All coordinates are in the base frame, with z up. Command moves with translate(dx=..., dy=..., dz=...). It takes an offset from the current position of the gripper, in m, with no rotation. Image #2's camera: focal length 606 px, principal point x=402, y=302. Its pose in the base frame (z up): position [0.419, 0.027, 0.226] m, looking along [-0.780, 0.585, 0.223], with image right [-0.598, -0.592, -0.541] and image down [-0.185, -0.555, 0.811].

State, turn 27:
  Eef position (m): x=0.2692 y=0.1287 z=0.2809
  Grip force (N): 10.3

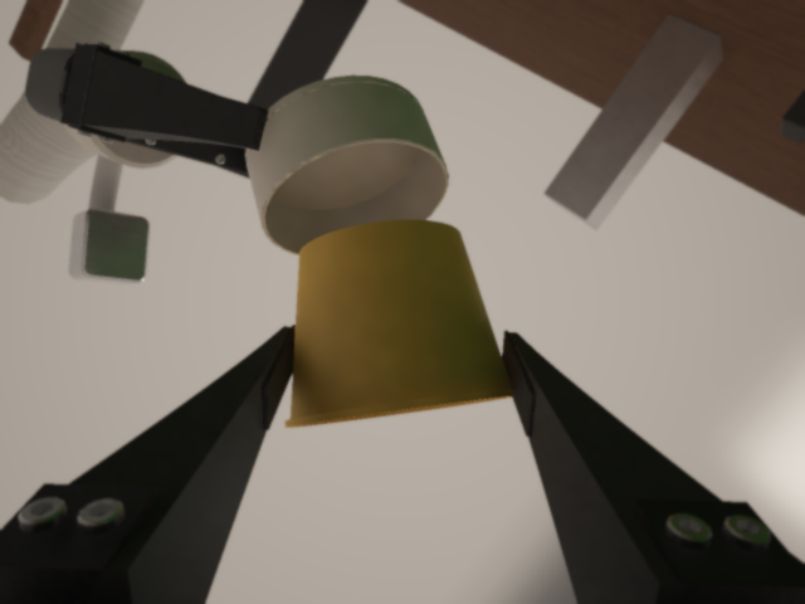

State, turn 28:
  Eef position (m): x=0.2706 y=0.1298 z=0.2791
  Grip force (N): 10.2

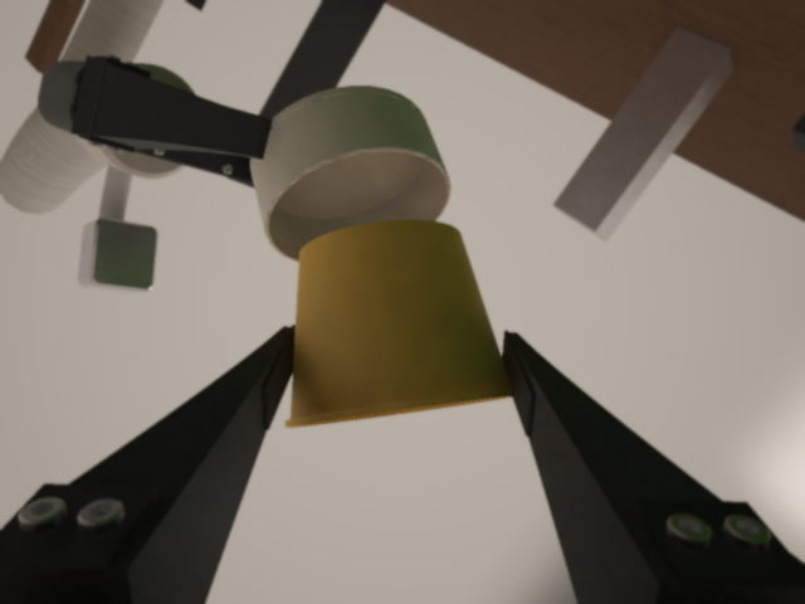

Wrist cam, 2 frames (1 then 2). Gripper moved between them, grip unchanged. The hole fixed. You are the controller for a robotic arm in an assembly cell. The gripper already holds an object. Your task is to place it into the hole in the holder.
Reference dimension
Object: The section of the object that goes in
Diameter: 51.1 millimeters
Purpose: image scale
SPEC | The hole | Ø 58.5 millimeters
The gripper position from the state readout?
x=0.2706 y=0.1298 z=0.2791

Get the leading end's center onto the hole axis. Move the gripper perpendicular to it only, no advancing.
translate(dx=0.0036, dy=0.0006, dz=0.0011)

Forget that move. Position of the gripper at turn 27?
x=0.2692 y=0.1287 z=0.2809
